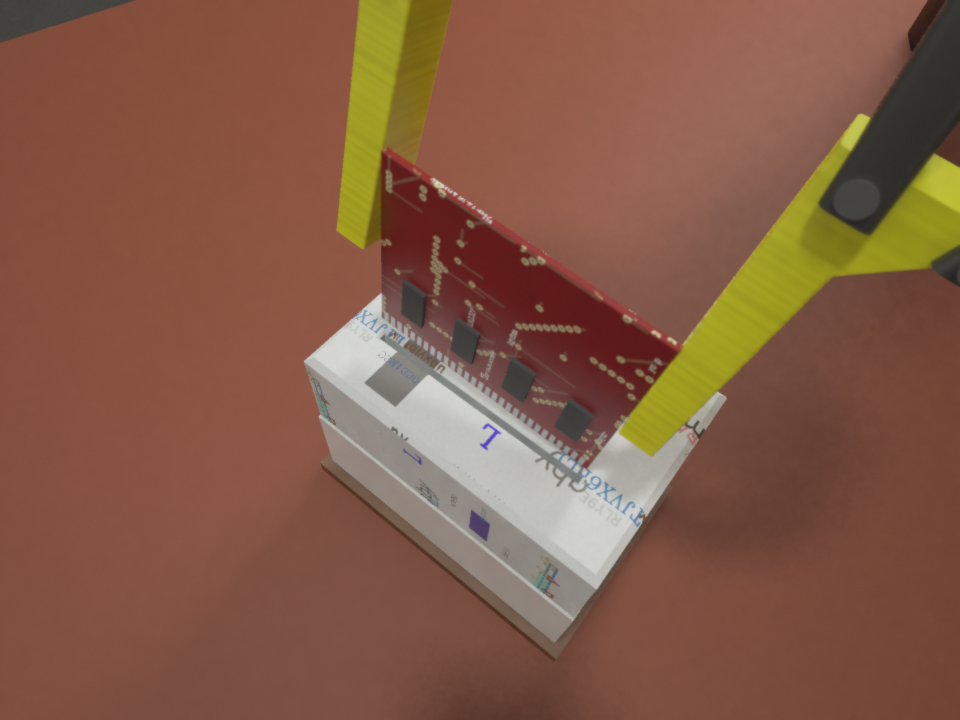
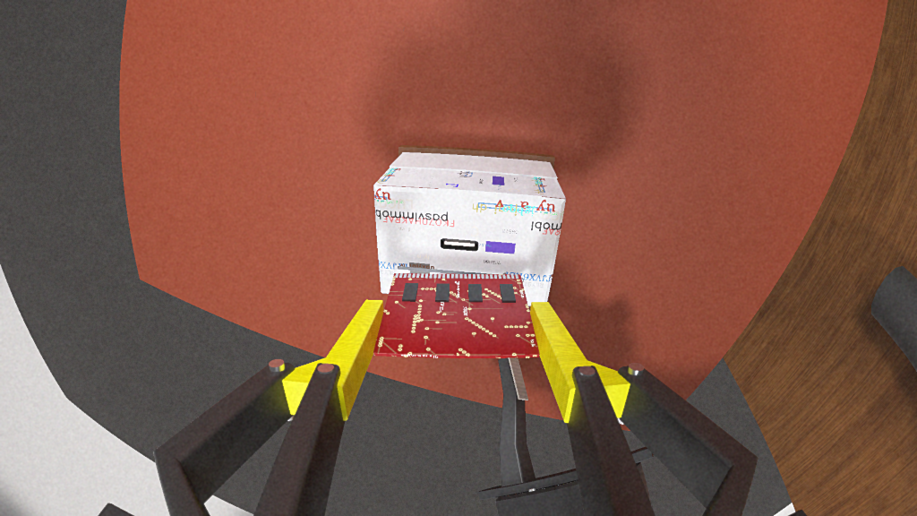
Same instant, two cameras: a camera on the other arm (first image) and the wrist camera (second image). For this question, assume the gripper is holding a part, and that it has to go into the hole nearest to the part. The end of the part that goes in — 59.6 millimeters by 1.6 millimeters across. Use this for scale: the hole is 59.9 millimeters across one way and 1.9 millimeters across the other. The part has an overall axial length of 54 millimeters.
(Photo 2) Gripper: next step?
Swing the part's back end 5.2° to the left, pivoting on its leading end. Move the part 1.9 mm further from the camera. Then guide it straight in.
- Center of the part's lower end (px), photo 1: (482, 388)
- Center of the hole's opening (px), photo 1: (475, 403)
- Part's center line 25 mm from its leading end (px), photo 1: (498, 333)
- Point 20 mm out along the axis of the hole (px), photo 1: (480, 358)
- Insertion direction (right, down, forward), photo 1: [-0.05, 0.53, 0.85]
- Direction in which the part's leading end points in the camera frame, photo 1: [-0.12, 0.47, 0.87]
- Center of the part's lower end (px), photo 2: (457, 275)
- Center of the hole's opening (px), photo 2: (458, 273)
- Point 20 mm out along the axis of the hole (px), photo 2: (453, 297)
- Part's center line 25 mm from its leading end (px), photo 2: (456, 307)
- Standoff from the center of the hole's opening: 4.5 mm
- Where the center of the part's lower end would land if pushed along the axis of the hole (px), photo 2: (458, 270)
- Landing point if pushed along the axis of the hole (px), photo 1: (481, 397)

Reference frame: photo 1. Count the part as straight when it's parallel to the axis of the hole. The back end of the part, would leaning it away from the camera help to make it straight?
Yes
